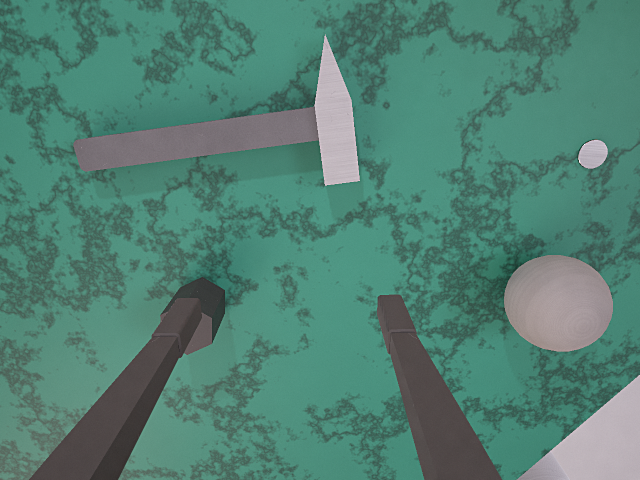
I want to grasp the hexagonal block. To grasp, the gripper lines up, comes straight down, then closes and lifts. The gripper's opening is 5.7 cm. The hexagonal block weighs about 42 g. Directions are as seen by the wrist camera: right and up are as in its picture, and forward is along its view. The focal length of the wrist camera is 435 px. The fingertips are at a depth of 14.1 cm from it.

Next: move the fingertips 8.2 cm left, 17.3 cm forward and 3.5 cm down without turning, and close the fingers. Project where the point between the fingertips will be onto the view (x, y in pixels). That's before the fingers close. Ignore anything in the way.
(192, 318)

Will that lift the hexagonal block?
Yes.

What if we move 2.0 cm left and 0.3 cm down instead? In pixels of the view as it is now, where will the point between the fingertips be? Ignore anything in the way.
(226, 317)

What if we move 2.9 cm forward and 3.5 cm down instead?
(294, 384)

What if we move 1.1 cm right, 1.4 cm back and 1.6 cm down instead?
(323, 367)

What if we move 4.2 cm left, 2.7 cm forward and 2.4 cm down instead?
(186, 359)
